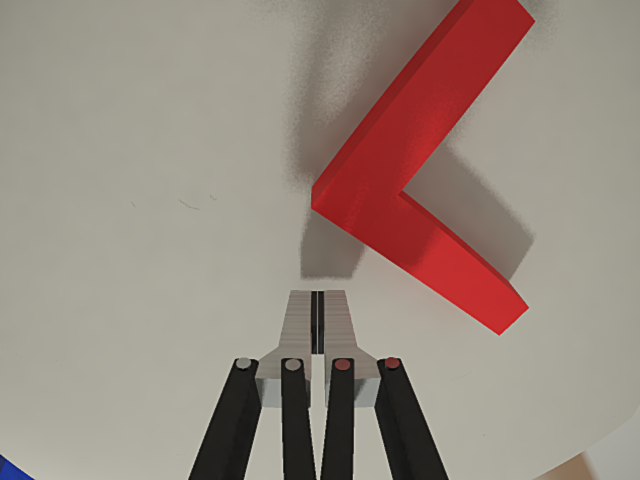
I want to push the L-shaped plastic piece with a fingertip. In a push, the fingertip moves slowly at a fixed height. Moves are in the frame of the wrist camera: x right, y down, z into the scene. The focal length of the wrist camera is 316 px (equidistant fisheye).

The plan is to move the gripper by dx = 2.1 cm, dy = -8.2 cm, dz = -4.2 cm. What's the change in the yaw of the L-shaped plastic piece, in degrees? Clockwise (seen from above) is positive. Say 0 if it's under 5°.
37
